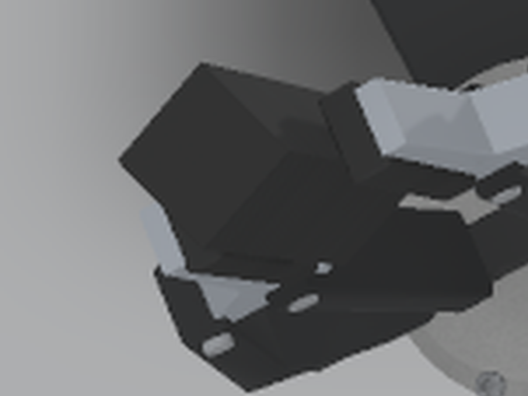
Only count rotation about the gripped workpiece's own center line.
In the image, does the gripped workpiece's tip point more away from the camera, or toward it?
Toward
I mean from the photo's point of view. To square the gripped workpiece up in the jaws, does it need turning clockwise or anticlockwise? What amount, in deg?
Clockwise, 21°
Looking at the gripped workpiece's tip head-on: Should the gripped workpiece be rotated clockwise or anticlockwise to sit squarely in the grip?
Clockwise
